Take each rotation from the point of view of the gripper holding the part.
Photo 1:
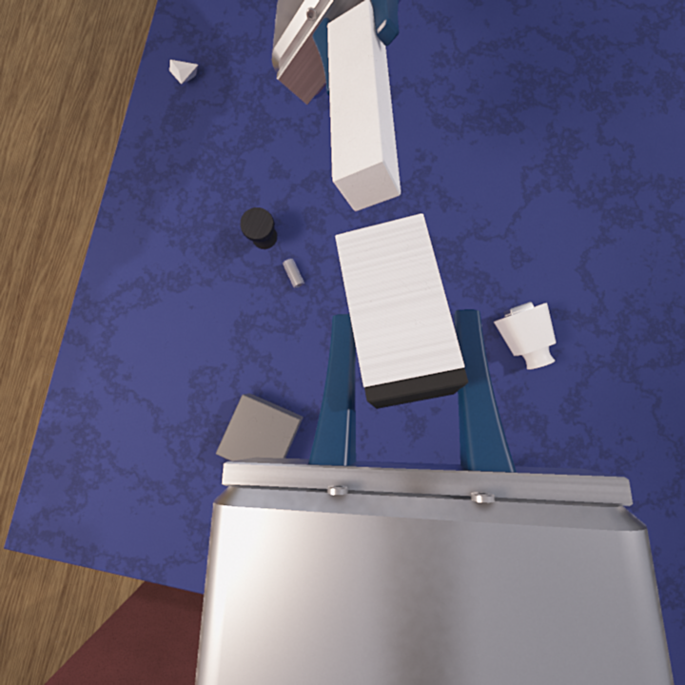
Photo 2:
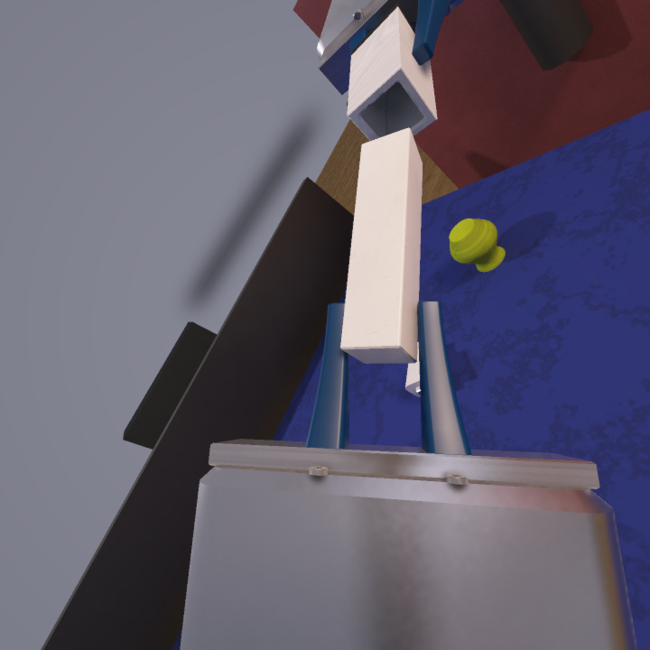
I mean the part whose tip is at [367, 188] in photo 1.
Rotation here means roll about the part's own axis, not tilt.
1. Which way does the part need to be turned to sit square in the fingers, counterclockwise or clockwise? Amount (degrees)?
clockwise, 19.7 degrees
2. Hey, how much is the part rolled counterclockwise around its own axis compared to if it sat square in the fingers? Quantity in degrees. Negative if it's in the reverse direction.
19.7
